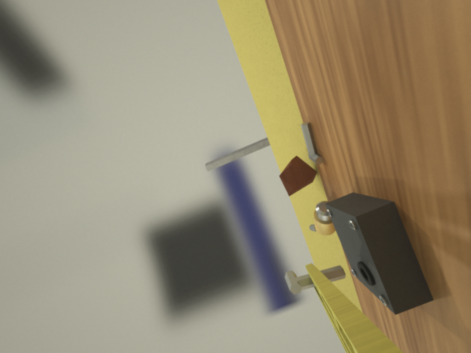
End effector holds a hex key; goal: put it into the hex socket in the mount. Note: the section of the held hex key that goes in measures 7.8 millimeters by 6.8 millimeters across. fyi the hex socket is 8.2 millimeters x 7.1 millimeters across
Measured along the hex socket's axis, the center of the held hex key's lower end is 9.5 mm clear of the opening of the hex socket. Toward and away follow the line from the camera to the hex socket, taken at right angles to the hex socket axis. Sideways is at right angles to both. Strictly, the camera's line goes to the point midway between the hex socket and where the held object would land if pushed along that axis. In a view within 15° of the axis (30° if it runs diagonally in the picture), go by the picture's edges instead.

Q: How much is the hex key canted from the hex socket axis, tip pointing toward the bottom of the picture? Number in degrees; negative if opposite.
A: +5
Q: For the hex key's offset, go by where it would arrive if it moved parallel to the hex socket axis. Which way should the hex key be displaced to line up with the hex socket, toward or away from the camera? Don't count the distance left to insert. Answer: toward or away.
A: toward
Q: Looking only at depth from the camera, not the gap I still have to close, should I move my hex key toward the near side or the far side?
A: Toward the near side.
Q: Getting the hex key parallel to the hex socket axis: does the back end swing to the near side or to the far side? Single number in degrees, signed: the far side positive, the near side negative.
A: +3
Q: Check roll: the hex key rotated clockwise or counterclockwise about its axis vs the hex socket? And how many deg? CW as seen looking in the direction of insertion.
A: Hard to tell from this view: probably between 10° clockwise and 22° counterclockwise. A closer look or another angle would help.
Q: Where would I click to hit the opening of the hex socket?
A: (364, 274)
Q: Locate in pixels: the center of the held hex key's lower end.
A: (343, 271)
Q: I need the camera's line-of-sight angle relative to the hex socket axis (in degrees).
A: 75
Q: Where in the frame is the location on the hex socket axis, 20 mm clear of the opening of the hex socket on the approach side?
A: (332, 286)
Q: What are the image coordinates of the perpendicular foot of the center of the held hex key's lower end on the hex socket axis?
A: (349, 280)
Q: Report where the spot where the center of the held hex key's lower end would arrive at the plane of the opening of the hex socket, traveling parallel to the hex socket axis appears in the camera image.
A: (357, 265)
